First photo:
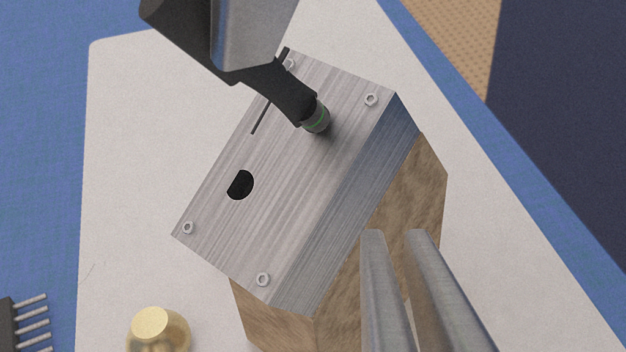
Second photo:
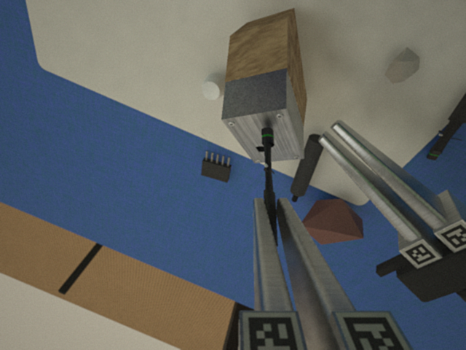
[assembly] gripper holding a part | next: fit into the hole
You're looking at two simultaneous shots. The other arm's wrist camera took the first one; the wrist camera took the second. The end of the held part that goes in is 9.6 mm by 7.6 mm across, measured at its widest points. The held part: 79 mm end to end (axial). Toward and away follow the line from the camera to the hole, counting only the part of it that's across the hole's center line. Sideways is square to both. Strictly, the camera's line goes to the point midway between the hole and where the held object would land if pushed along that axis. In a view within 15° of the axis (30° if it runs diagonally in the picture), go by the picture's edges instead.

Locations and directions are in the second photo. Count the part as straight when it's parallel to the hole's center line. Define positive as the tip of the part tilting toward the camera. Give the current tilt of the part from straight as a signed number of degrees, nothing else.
2
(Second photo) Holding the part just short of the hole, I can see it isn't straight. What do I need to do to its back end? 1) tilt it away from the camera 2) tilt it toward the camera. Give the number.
2
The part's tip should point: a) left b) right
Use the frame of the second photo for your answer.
b
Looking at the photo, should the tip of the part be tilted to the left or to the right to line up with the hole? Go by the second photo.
To the right.
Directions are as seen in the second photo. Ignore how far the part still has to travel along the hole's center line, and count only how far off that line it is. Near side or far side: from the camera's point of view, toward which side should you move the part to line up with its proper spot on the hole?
Far side
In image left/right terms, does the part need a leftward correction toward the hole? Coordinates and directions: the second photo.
Yes
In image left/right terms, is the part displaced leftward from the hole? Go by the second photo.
No
